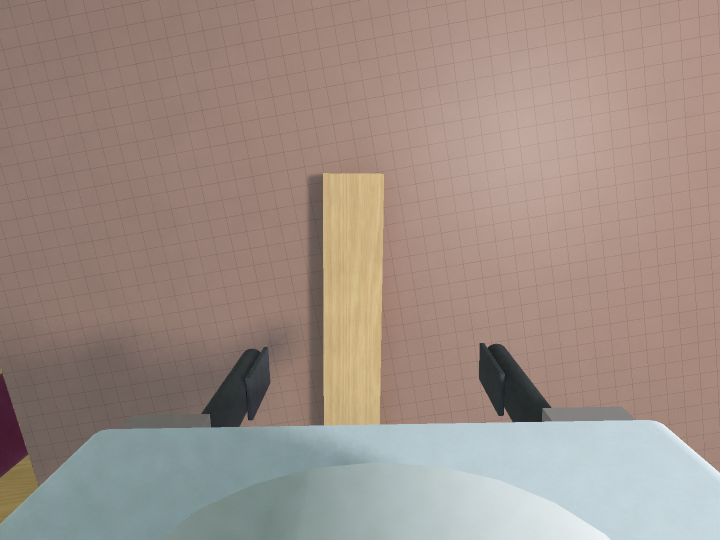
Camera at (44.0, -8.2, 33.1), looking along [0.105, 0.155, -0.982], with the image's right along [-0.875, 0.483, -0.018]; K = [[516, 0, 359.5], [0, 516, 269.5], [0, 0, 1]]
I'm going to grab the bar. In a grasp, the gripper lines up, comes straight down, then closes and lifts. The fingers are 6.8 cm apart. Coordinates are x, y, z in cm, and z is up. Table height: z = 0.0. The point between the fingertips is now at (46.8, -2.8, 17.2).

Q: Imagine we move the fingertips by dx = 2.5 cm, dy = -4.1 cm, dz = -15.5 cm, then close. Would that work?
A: No.

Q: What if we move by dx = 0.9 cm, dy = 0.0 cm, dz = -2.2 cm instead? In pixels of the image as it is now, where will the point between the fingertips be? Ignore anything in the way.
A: (352, 352)

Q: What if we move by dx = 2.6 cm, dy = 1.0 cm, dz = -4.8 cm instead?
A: (331, 369)

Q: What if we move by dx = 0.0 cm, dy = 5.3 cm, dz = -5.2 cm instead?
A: (430, 421)

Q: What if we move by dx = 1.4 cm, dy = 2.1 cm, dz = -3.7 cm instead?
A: (367, 388)
